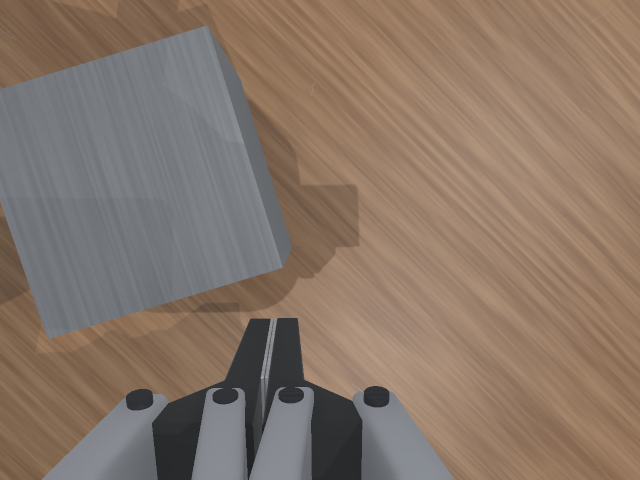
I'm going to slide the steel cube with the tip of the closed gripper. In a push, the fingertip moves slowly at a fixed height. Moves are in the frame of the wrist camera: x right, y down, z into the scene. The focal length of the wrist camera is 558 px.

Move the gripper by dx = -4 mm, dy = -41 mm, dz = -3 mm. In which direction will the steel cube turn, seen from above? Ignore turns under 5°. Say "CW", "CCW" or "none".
CCW

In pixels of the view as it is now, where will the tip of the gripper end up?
[258, 181]

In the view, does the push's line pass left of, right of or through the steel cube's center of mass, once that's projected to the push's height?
Right of it

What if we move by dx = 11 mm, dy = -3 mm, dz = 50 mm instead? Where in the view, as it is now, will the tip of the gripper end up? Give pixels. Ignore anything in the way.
[318, 308]
